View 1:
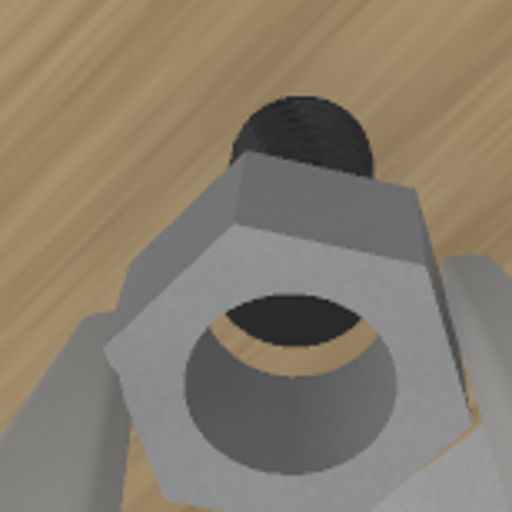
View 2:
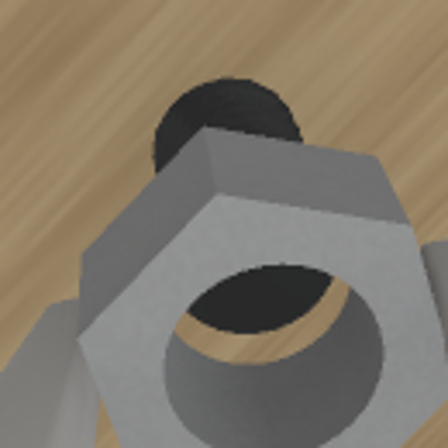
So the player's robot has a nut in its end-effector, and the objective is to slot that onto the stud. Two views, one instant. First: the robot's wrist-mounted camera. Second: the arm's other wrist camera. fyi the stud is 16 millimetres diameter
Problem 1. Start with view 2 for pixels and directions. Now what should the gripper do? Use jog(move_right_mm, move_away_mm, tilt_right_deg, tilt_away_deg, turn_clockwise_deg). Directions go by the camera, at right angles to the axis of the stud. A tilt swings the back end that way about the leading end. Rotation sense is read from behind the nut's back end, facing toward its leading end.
jog(0.2, 0.0, 0, 0, 0)
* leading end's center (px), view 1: [296, 296]
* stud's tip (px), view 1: [295, 277]
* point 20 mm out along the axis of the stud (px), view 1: [286, 410]
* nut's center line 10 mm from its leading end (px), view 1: [292, 360]
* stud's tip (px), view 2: [253, 259]
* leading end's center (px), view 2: [255, 278]
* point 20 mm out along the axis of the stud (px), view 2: [283, 387]
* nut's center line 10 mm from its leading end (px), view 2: [269, 339]
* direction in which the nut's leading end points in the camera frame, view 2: [-0.17, -0.30, 0.94]
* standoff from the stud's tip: 3 mm
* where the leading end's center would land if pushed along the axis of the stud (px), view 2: [251, 259]
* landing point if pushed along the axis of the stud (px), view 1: [297, 277]
